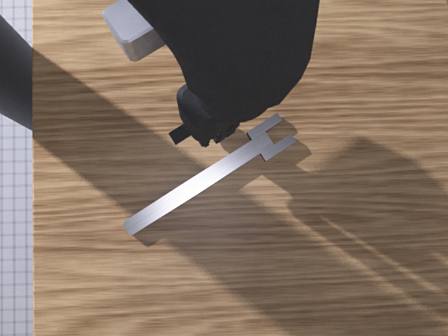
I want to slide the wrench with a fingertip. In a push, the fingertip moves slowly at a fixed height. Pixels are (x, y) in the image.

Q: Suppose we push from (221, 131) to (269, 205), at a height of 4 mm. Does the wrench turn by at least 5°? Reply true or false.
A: true
